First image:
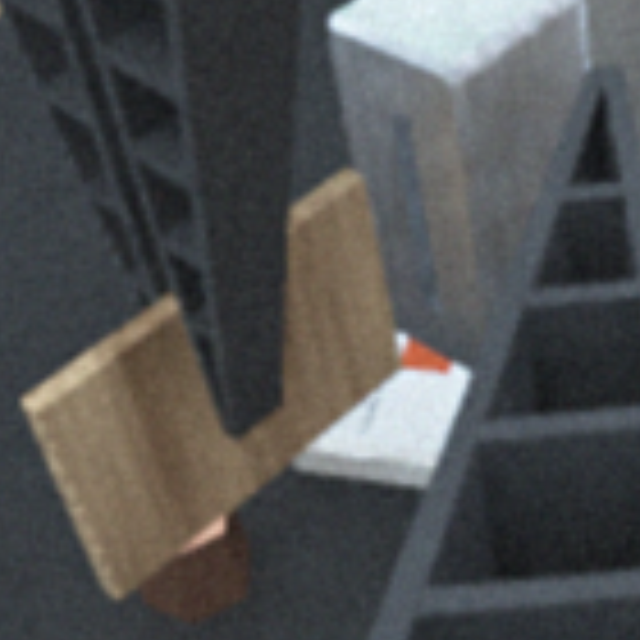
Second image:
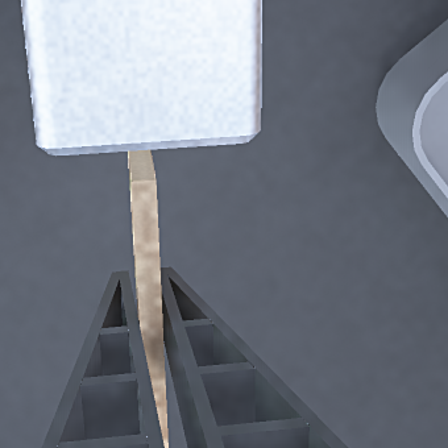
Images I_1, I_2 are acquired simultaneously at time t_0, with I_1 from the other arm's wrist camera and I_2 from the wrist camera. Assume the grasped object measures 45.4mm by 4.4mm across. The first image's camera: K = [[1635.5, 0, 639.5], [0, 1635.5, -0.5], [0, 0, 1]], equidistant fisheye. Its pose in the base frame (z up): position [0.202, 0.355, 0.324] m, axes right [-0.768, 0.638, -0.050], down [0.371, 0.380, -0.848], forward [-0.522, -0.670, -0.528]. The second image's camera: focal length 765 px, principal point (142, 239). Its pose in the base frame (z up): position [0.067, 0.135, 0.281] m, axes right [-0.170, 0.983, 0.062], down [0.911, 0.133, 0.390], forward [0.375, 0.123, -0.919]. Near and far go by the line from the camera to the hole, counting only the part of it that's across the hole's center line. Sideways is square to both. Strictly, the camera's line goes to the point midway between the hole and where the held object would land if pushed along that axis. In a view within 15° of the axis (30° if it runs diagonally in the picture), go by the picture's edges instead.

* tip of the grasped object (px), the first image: (376, 272)
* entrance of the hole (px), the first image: (416, 215)
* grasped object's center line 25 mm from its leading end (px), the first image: (276, 350)
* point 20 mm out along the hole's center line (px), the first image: (338, 274)
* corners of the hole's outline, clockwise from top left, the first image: (390, 108), (409, 117), (442, 313), (423, 303)
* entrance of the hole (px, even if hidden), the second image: (142, 96)
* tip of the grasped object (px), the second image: (138, 143)
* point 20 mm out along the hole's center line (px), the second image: (147, 196)
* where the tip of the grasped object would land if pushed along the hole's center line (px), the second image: (135, 89)
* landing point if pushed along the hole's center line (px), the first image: (418, 240)
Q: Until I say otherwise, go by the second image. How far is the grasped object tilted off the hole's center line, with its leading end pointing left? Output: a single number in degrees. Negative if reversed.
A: 0.0
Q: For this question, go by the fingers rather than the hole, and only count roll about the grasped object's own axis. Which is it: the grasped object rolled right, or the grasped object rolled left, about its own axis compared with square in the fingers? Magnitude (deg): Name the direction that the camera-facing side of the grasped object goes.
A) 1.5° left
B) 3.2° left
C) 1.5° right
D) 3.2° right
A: B
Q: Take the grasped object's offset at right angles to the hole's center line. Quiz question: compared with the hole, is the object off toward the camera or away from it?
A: Away from it
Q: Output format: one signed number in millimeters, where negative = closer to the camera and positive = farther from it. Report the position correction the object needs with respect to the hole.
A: -6.4
